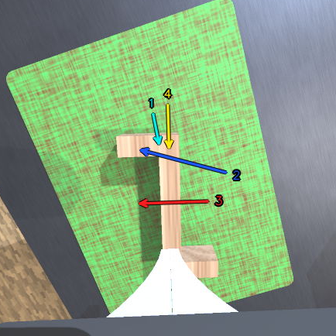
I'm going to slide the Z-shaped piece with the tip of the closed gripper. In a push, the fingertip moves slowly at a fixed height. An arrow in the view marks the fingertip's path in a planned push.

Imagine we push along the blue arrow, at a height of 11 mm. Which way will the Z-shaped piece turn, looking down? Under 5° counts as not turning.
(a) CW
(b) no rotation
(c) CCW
c
